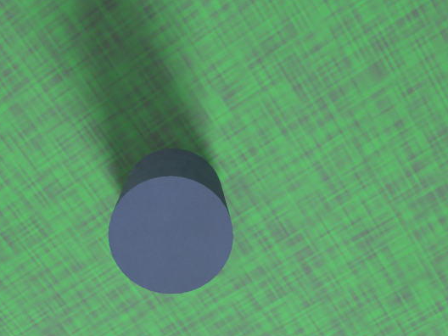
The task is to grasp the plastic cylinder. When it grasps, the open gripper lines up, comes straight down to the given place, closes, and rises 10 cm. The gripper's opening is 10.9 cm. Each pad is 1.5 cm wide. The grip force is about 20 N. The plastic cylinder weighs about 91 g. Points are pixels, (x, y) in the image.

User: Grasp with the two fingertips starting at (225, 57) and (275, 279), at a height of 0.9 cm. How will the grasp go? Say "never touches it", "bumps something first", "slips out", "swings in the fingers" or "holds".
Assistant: never touches it
